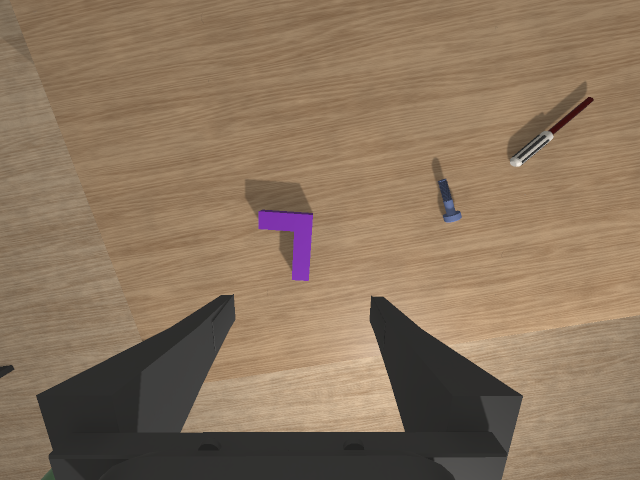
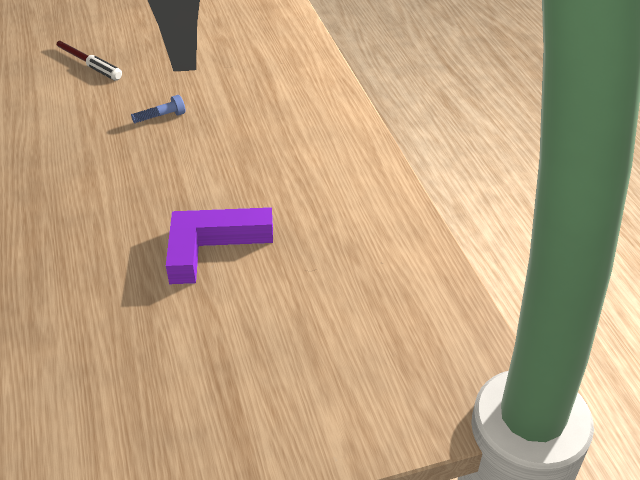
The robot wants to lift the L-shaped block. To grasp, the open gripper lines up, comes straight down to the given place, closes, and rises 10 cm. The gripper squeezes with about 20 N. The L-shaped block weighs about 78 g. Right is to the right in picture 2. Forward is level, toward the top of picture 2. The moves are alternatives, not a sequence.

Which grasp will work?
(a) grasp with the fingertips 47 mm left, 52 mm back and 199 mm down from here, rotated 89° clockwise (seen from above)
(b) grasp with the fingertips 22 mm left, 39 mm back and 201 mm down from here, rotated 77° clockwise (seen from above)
(a)
